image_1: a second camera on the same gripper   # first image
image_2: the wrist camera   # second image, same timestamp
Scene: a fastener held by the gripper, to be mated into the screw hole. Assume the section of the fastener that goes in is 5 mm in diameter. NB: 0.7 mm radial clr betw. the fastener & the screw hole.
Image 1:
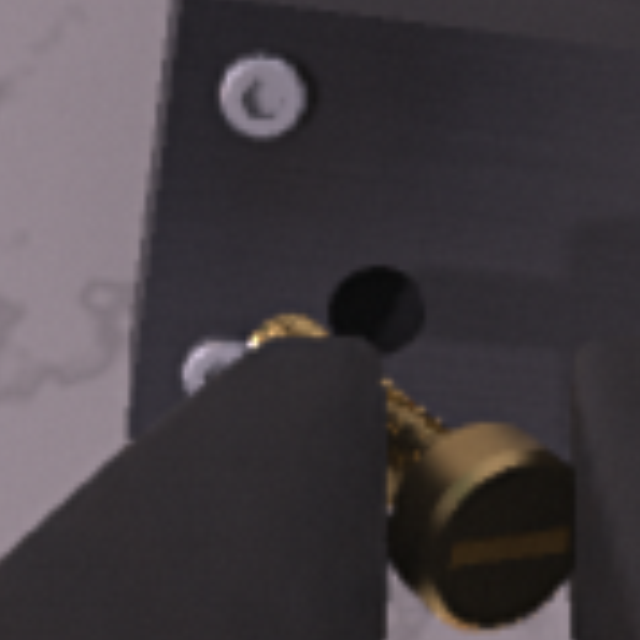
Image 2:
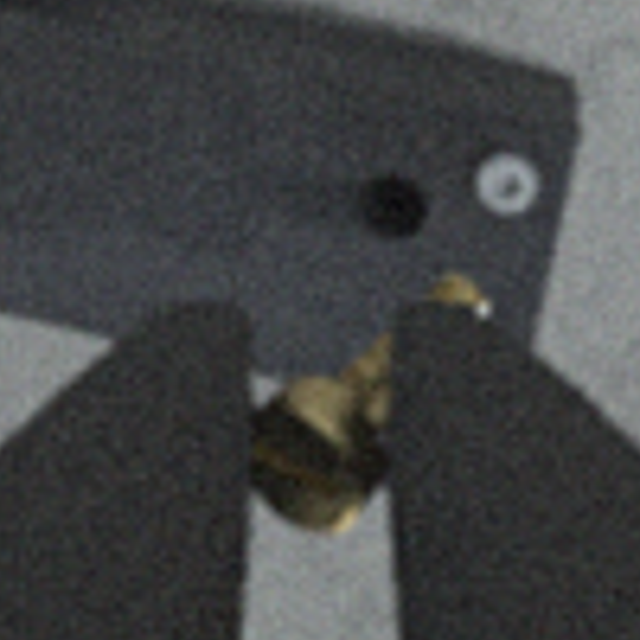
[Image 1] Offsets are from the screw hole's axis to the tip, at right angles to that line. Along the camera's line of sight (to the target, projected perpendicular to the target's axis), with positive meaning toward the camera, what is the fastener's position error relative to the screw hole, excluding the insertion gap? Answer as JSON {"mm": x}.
{"mm": 3.9}
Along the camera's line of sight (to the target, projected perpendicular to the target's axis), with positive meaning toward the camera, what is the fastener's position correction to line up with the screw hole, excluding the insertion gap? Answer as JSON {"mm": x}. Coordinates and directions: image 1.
{"mm": -3.9}
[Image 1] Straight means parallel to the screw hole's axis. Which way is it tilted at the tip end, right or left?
left
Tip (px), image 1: (283, 353)
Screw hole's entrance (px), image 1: (376, 311)
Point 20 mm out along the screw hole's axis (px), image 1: (413, 464)
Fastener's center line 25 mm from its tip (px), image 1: (507, 544)
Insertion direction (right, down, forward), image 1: [-0.15, -0.38, 0.91]
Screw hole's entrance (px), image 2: (393, 207)
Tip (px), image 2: (459, 306)
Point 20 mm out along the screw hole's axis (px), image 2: (367, 314)
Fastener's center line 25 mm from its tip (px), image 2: (298, 469)
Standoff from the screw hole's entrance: 1.15 cm
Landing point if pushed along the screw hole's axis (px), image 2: (465, 244)
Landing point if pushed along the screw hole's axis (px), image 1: (273, 273)
